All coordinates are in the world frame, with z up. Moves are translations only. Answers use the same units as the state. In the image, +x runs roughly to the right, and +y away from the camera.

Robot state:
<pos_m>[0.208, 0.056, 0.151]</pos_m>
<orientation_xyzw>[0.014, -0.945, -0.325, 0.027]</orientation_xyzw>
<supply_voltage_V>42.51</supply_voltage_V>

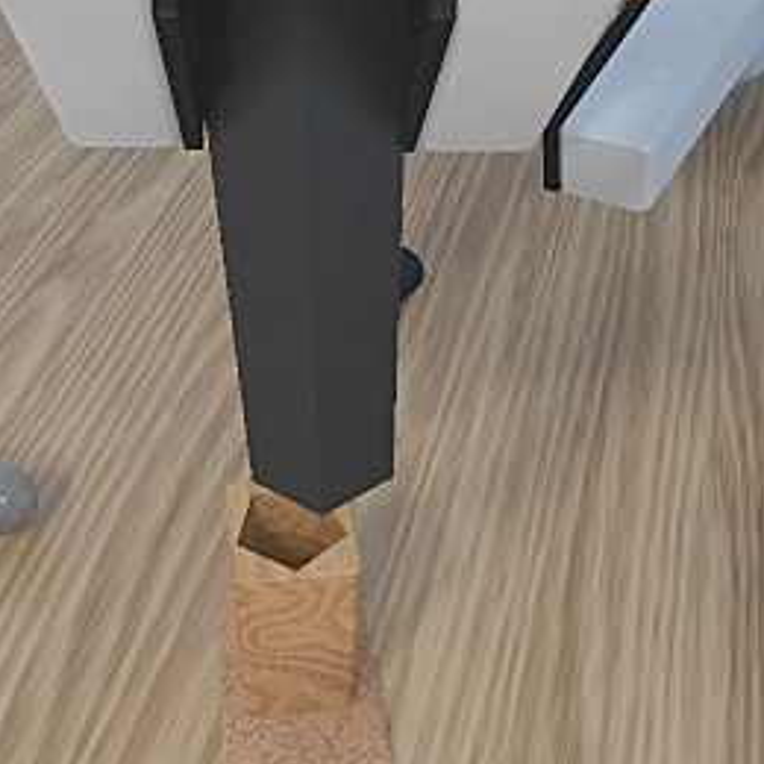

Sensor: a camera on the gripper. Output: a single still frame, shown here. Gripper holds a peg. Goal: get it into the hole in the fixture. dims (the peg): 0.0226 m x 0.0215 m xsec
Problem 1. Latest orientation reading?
[0.014, -0.945, -0.325, 0.027]
